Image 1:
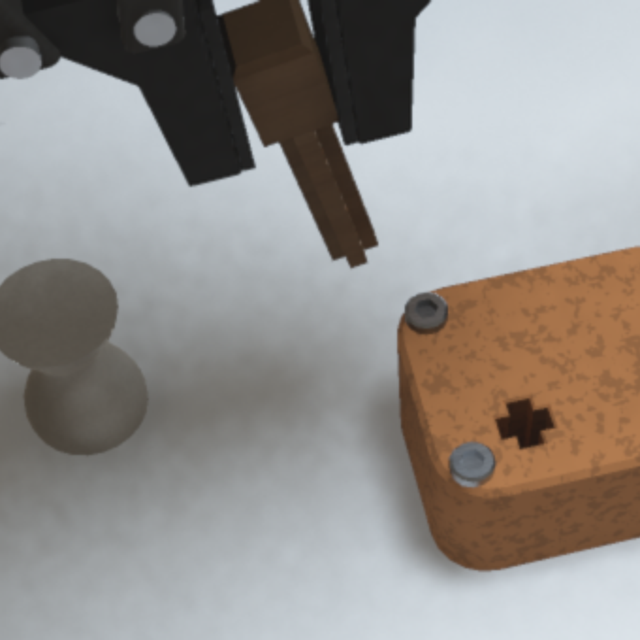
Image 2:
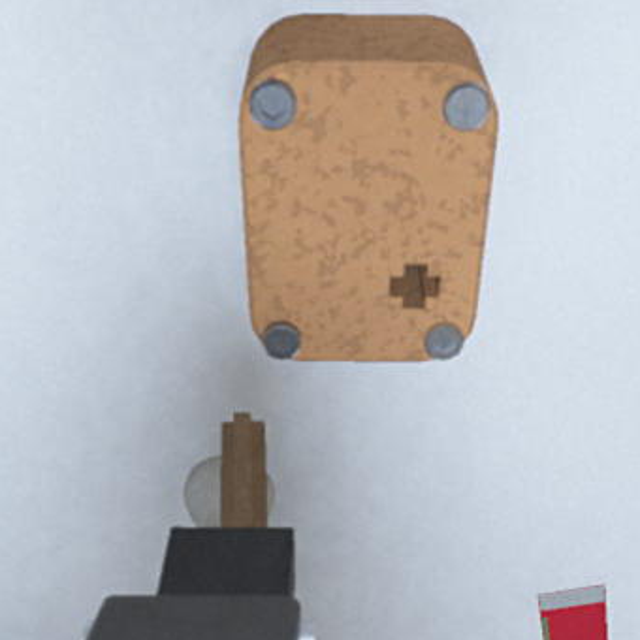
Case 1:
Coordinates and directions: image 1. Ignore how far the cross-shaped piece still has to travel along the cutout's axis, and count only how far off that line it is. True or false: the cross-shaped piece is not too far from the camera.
False

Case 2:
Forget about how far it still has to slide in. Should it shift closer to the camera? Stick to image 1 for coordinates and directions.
Yes

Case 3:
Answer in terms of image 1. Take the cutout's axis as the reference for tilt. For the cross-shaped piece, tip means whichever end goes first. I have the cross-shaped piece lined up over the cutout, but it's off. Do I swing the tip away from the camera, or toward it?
Toward the camera.

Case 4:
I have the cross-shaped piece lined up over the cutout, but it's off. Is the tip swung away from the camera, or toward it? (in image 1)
Away from the camera.

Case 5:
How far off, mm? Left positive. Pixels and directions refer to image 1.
26 mm

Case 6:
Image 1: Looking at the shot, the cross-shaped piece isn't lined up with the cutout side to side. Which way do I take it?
Right

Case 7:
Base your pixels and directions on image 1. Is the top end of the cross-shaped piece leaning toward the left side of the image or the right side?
Left side
